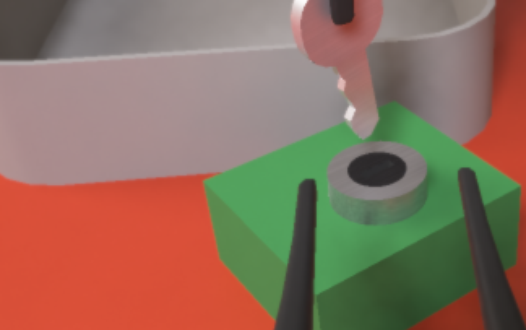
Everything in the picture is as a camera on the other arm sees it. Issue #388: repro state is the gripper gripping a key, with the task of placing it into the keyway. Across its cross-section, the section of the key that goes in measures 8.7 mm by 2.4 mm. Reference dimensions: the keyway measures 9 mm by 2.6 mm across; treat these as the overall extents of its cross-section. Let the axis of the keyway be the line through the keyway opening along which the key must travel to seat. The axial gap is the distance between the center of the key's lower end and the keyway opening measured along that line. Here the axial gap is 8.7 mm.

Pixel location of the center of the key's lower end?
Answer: (364, 134)
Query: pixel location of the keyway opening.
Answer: (377, 169)
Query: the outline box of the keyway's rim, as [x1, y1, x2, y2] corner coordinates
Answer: [359, 160, 394, 178]
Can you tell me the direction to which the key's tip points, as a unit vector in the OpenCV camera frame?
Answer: [0.09, 0.71, 0.70]
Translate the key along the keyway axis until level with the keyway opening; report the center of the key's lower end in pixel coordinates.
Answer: (366, 163)
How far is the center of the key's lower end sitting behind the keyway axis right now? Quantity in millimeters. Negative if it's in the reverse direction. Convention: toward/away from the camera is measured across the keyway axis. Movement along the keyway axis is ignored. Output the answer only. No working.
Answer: 2.6
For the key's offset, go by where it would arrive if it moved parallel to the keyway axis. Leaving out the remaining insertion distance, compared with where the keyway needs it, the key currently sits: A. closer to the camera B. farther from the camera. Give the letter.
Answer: B
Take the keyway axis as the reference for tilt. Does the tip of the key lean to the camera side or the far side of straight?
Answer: It leans to the far side, by 9°.
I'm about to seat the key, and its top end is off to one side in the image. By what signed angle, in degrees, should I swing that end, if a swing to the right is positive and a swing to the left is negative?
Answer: 6°
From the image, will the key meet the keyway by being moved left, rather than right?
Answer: No
